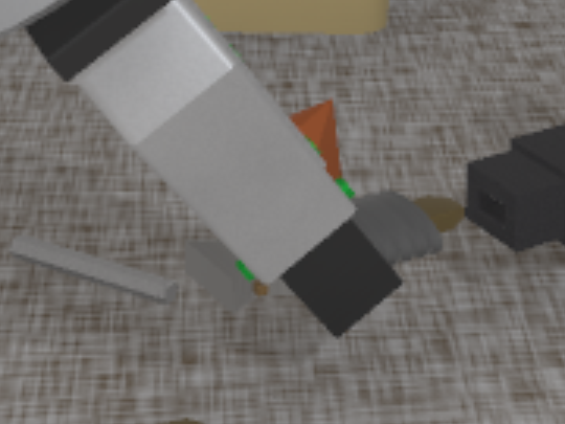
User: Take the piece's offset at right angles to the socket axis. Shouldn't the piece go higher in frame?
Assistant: No
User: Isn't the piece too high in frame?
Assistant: Yes
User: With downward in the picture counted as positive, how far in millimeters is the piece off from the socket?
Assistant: -2.1 mm
